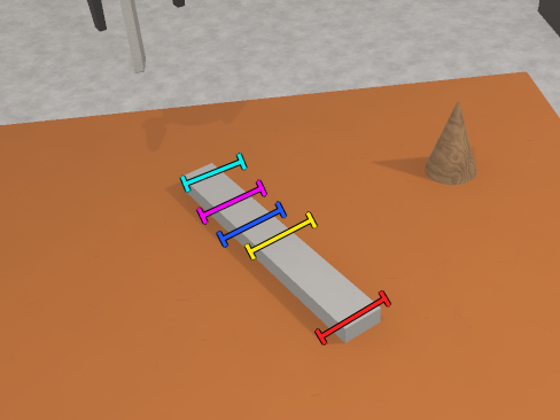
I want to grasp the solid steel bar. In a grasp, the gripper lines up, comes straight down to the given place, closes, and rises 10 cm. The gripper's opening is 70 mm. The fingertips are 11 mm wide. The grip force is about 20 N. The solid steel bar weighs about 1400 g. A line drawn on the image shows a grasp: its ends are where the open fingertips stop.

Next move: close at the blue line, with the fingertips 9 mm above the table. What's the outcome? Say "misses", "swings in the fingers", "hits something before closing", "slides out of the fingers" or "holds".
swings in the fingers
